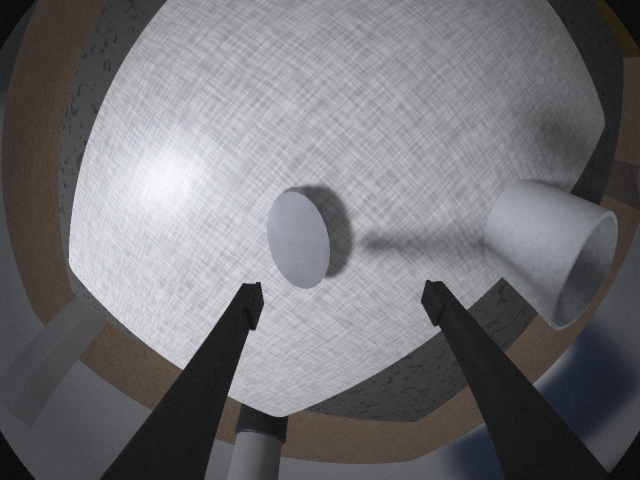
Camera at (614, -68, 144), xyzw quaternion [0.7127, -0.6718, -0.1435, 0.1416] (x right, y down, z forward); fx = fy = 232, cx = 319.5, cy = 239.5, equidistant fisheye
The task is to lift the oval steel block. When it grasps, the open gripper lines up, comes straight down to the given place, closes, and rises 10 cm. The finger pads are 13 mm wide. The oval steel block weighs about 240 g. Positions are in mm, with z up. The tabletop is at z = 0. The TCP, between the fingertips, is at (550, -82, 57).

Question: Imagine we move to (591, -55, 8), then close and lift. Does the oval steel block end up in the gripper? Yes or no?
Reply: No
